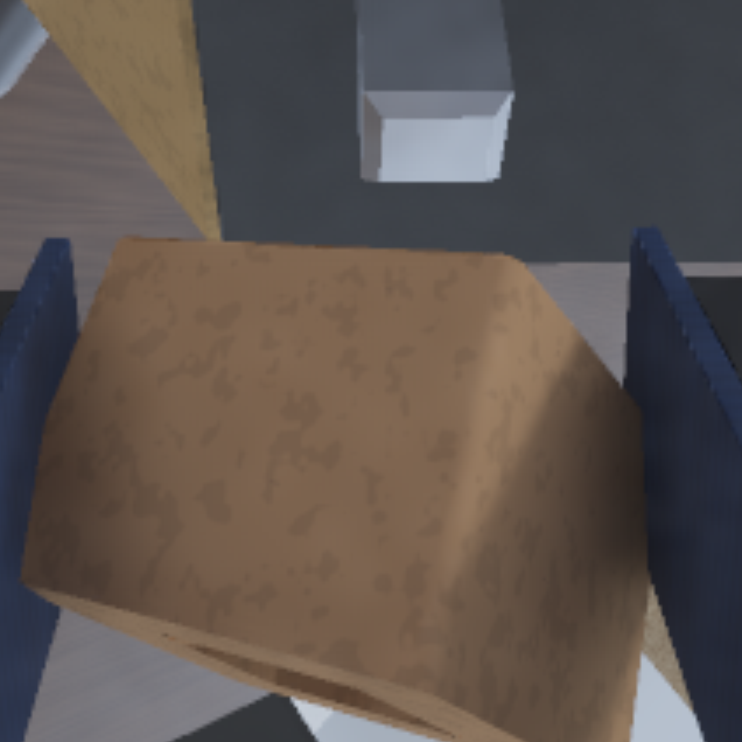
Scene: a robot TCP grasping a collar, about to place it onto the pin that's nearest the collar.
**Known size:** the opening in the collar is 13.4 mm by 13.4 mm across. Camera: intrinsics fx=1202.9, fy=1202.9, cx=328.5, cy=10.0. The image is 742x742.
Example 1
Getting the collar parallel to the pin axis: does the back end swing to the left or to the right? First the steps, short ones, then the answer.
Leading end at (398, 341)
20 mm back along its center line: (314, 670)
If it were straight, that would be at (414, 674)
The difference has a component of 102.9 px to the left
At about 17.65 px/mm, that's 102.9 / 17.65 = 5.8 mm
Its back end leans asin(5.8 / 20) = 17° that way, so its leading end points to the right
So: Right
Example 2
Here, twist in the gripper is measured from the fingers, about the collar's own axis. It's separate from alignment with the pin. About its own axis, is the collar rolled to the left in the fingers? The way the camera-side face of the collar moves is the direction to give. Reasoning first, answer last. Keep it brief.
Across its leading end, its midline runs from (226, 325) to (606, 361)
Square in the fingers, that would run from (194, 286) to (614, 399)
So it's rolled about 28° to the left
So: Yes
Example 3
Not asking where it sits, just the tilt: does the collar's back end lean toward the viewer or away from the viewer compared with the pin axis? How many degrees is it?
Away, 9°
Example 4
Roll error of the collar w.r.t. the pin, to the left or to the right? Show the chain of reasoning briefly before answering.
Across its leading end, its midline runs from (226, 325) to (606, 361)
Matched to the pin, that would run from (194, 286) to (614, 399)
So it's rolled about 28° to the left
So: Left
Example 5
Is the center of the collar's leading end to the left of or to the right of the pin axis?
Left
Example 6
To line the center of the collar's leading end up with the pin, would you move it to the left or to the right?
Right
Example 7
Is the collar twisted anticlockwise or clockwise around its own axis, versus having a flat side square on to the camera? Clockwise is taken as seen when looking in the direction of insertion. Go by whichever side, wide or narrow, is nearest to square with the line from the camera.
Anticlockwise
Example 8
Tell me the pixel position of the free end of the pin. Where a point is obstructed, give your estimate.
(435, 151)
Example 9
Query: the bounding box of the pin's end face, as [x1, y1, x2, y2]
[379, 117, 493, 182]
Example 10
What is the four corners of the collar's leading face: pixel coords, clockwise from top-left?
(110, 233), (519, 252), (673, 445), (319, 399)
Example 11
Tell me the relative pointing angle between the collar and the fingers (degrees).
42°
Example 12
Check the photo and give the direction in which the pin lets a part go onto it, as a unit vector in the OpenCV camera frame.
[-0.01, -0.73, 0.68]
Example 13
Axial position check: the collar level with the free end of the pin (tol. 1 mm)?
No
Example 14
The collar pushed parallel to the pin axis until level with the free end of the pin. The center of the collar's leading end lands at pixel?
(387, 127)
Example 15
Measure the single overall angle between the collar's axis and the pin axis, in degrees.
19°
